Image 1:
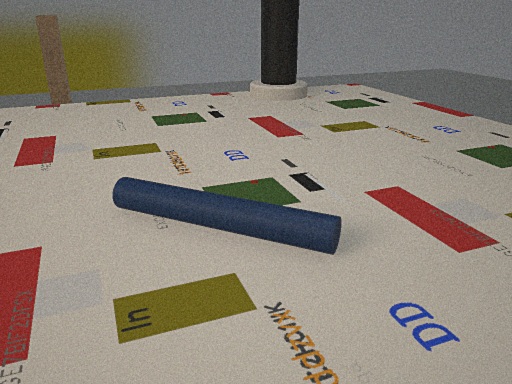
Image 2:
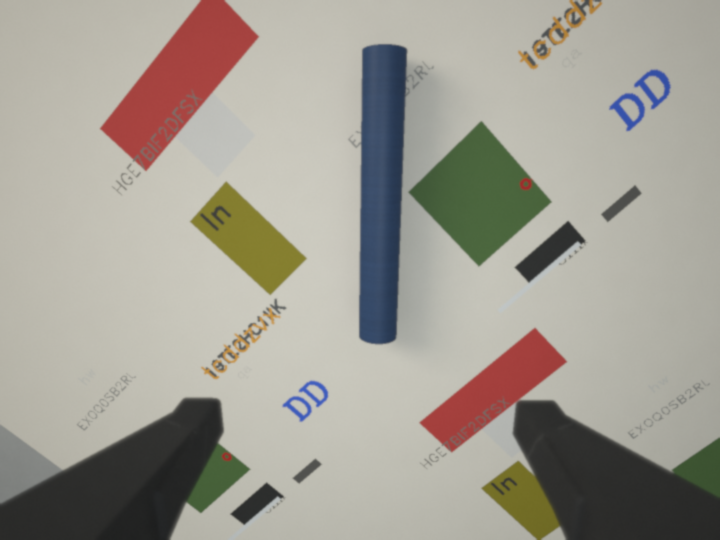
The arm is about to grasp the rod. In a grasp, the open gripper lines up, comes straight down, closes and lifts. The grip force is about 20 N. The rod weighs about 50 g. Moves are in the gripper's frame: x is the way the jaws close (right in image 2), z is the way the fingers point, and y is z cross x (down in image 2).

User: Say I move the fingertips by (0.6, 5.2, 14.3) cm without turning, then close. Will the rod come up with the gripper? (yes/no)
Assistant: no

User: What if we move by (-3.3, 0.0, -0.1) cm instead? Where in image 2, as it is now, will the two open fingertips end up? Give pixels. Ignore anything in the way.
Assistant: (60, 418) and (350, 420)

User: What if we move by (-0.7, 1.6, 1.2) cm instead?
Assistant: (217, 440) and (460, 443)
